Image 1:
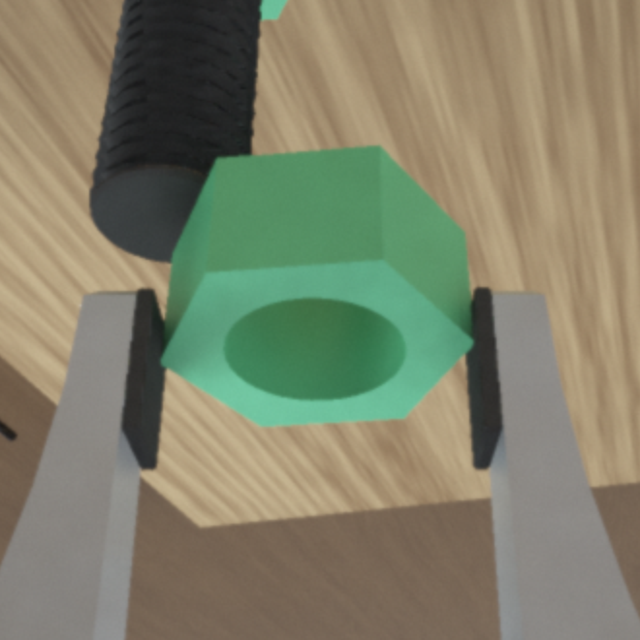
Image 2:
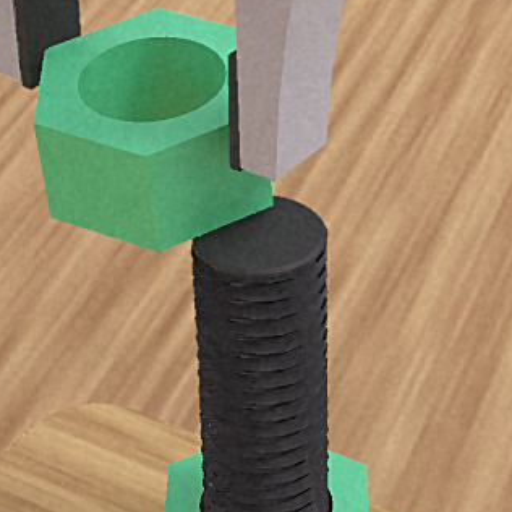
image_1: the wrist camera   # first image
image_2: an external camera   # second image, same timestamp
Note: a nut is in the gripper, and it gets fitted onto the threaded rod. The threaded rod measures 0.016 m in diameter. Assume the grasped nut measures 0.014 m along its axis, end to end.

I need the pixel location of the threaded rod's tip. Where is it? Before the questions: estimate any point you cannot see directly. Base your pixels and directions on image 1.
(167, 222)
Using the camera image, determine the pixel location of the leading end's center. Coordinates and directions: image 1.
(317, 241)
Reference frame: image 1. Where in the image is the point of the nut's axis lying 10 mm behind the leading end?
(315, 321)
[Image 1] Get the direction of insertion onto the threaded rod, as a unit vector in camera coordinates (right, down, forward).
[0.00, -0.85, 0.52]
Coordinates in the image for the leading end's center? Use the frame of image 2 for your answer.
(164, 174)
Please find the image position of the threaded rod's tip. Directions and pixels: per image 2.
(258, 230)
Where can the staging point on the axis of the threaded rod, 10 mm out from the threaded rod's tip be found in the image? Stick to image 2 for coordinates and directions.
(256, 157)
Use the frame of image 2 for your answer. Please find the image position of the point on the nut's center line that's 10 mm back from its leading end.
(155, 104)
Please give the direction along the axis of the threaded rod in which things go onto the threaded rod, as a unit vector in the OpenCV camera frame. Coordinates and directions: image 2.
[0.04, 0.80, 0.60]
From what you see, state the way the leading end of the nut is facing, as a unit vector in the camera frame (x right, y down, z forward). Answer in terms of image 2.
[0.09, 0.76, 0.64]
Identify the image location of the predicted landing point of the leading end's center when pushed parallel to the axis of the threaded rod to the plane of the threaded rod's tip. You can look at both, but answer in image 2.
(164, 182)
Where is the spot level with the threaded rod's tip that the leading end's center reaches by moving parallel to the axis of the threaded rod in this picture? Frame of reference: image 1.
(317, 231)
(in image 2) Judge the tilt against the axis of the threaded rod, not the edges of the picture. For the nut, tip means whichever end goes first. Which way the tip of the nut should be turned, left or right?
It should be turned to the left.
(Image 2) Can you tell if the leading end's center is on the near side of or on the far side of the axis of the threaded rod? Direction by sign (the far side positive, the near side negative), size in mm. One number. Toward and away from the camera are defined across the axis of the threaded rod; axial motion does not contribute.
10.6
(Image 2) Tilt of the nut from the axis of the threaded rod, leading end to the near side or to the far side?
far side
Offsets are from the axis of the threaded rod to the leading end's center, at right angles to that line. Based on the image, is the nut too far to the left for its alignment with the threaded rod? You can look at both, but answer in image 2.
Yes
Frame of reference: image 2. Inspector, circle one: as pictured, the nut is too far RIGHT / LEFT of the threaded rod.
Left
